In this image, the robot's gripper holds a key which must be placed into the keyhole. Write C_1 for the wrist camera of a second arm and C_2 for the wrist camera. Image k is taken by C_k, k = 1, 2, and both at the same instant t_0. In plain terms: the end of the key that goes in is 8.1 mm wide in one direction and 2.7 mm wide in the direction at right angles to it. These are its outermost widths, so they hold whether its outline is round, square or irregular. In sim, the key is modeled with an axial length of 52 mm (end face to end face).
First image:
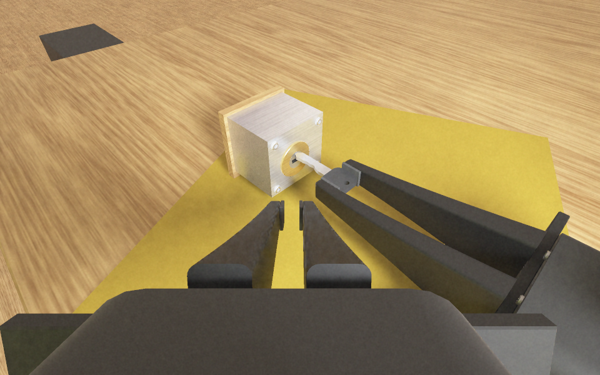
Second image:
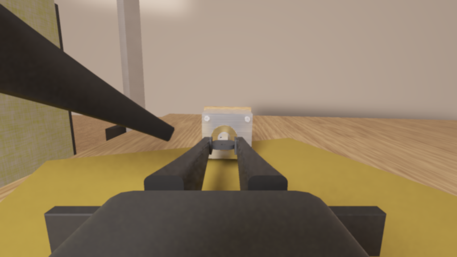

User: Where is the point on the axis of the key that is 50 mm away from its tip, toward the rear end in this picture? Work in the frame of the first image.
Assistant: (349, 186)
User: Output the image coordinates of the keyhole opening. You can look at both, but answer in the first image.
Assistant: (296, 159)
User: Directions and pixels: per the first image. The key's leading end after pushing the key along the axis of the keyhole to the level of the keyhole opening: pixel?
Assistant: (296, 154)
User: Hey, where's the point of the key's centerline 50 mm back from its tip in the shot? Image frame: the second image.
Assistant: (223, 147)
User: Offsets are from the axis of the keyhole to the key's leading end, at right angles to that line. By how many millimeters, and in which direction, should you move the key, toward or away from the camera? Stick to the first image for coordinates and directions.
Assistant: 3.4 mm away from the camera
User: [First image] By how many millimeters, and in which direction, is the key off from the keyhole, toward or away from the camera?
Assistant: 3.4 mm toward the camera
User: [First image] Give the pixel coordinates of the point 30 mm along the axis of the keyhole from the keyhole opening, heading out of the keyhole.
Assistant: (326, 177)
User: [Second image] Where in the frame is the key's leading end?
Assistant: (224, 134)
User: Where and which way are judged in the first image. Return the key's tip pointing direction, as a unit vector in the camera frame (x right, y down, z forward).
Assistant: [-0.71, -0.47, 0.53]
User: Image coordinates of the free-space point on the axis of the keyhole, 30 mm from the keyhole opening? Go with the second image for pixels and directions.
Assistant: (223, 145)
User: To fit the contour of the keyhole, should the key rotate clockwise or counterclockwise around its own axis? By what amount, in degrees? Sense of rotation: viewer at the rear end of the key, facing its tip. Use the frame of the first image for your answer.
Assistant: Hard to tell from this view: somewhere between 22 degrees clockwise and 11 degrees counterclockwise. I'd look again from closer, or from another side.
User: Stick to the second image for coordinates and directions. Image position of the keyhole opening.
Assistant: (224, 138)
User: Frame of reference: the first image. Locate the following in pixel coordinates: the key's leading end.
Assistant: (296, 154)
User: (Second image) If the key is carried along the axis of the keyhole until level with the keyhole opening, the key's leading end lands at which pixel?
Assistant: (224, 134)
